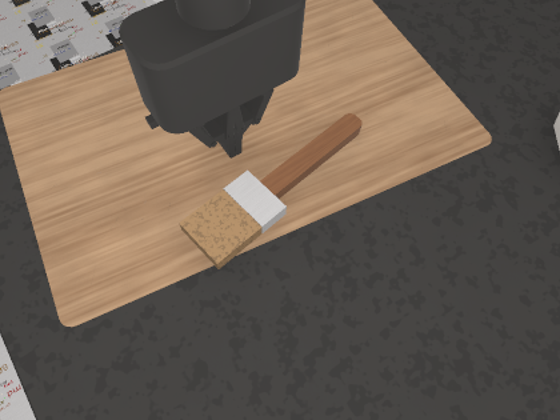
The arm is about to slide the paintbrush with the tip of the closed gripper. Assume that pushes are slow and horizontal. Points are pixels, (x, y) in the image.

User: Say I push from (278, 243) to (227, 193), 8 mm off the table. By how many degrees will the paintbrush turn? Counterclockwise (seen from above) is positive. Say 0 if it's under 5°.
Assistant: -29
